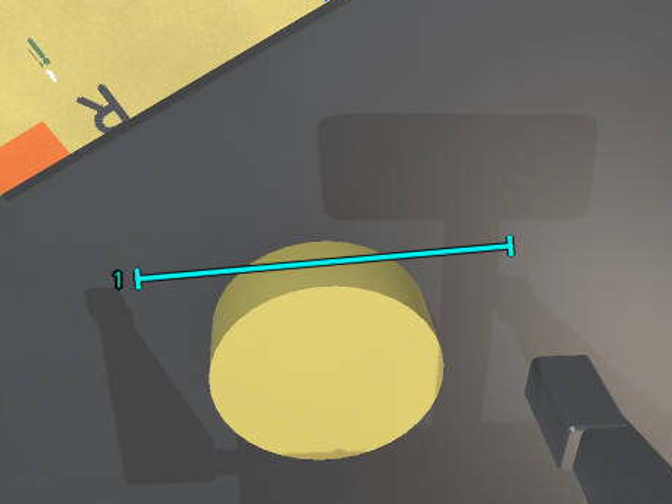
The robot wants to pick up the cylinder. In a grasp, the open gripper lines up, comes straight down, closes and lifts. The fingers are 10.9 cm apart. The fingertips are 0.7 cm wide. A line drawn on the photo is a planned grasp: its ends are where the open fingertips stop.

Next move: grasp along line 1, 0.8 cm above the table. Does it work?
No.
